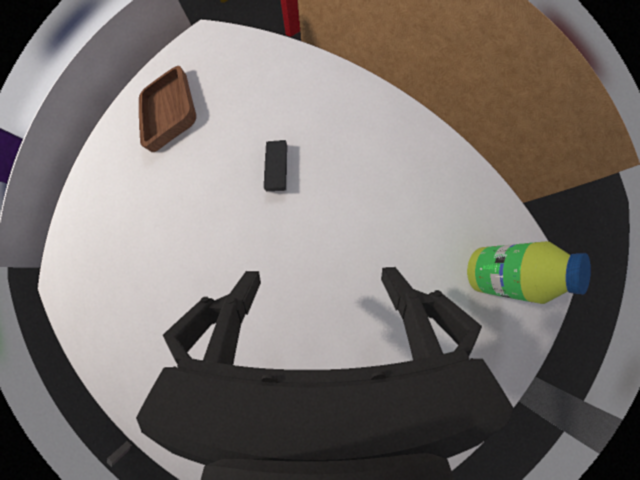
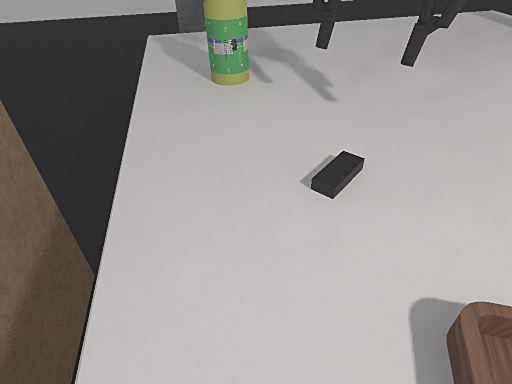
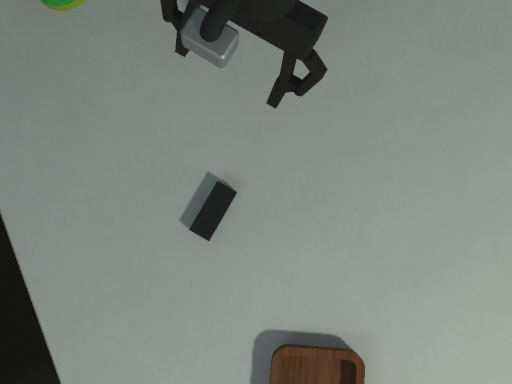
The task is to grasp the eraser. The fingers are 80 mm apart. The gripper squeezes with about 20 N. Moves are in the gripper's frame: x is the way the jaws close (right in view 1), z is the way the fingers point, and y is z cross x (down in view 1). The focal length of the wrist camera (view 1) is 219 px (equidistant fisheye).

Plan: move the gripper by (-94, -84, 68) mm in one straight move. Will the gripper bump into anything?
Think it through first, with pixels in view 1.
Path of the gripper's tip: (320, 276) to (213, 155)
Height above the table: 68 mm to 42 mm
Nothing is in the way.
Answer: No
